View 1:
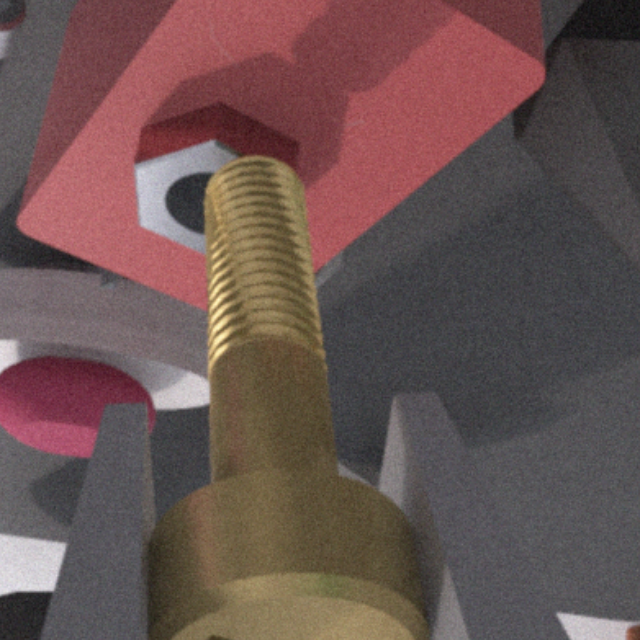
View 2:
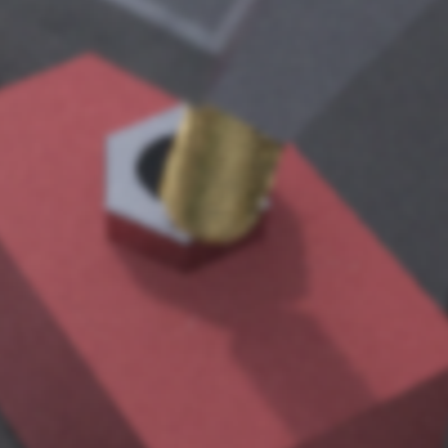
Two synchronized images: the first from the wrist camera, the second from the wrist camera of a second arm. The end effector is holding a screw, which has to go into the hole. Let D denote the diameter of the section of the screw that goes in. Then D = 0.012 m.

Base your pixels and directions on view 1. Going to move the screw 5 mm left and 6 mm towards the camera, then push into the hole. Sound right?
No. That move goes the wrong way. Swing the screw's rear end 6° left and 14° away from the camera, pivoting on its tip. Shift the screw 5 mm left and 6 mm away from the camera. Then slide it straight in.
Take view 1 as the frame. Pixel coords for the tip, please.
[254, 194]
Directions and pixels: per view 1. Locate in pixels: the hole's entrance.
[214, 205]
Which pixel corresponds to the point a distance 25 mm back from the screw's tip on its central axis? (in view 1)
[265, 340]
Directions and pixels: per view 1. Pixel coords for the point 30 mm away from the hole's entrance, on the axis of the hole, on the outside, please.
[184, 415]
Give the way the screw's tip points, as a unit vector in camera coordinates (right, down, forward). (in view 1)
[-0.05, -0.71, 0.70]
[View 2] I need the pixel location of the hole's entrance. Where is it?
[185, 168]
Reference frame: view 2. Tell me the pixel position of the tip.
[209, 199]
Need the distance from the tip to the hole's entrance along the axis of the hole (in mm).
3 mm
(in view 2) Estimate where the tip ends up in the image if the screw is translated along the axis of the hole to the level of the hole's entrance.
[209, 213]
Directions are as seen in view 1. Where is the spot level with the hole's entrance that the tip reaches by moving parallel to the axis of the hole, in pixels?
[256, 177]
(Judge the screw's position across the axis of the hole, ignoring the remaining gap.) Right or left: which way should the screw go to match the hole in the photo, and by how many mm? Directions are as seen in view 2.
Left, 3 mm
